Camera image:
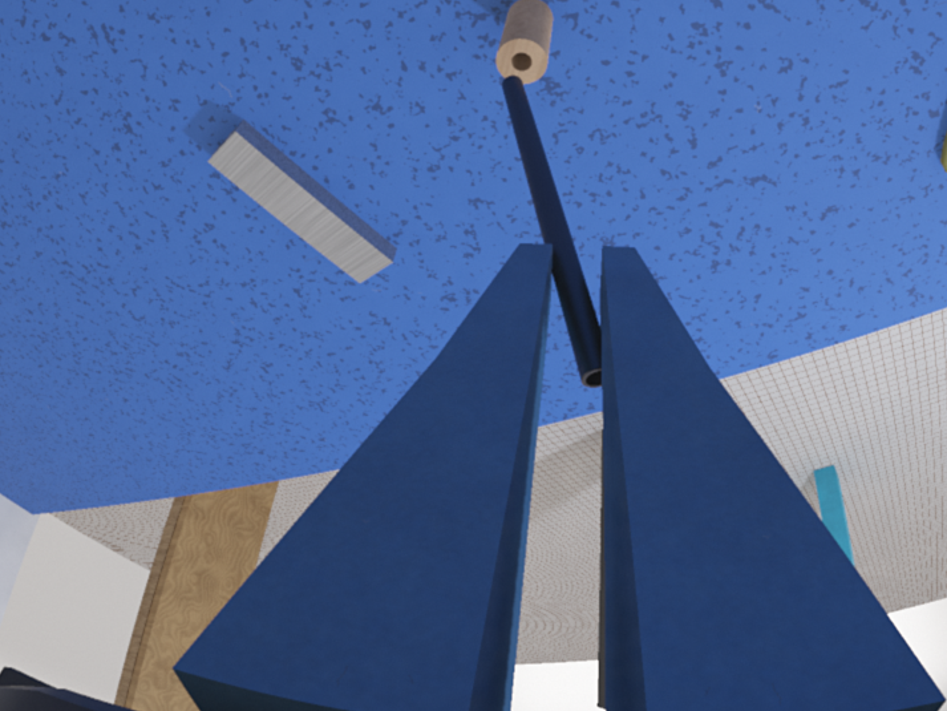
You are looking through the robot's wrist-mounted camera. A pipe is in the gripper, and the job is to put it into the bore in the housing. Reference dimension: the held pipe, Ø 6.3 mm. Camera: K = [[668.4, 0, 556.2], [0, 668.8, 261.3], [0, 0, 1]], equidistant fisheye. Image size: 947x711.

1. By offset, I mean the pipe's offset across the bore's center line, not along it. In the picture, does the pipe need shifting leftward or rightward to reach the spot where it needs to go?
It needs shifting rightward.
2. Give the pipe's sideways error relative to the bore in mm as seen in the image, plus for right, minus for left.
-2 mm
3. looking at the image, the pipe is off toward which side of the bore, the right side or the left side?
the left side
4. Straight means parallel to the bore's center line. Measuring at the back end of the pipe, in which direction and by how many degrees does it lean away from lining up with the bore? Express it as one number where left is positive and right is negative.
-14°
